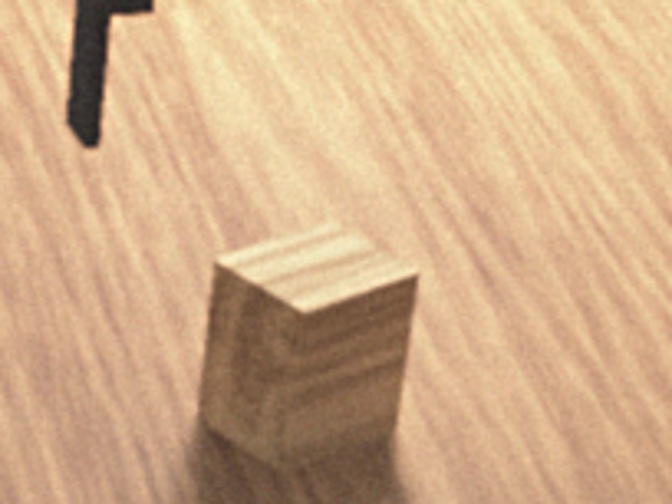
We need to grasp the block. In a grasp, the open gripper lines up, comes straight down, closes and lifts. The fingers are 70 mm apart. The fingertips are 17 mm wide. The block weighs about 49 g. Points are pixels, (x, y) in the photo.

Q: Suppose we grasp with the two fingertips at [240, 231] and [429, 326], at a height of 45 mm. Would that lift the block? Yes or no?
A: Yes
